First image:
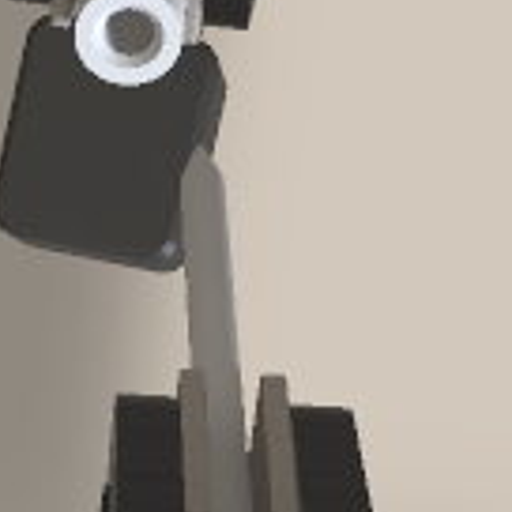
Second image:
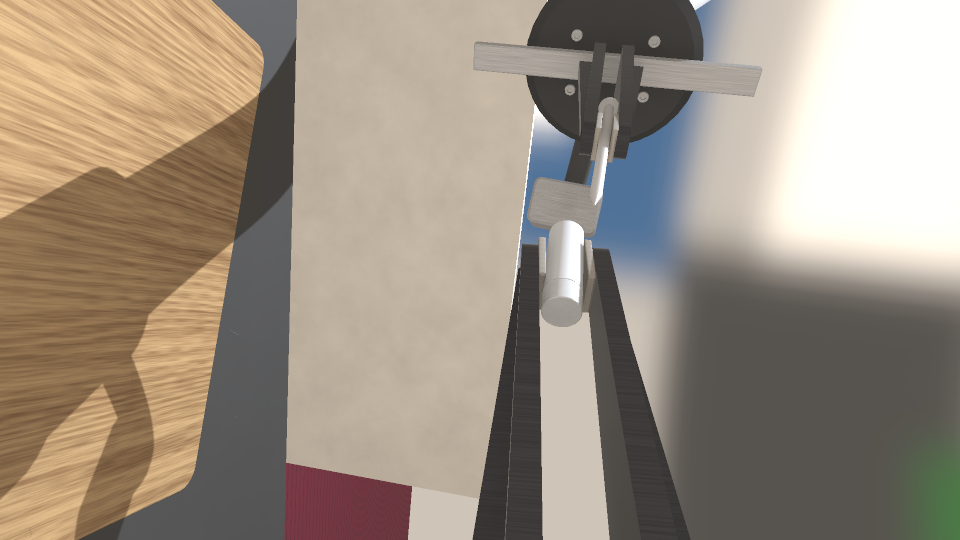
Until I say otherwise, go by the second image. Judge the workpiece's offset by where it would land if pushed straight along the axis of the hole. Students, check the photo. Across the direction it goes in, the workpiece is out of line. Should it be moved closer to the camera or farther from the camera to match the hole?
Farther

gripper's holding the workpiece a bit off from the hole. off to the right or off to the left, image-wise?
to the right

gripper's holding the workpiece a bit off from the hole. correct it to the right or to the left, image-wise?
to the left

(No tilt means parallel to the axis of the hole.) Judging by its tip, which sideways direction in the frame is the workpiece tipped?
Left
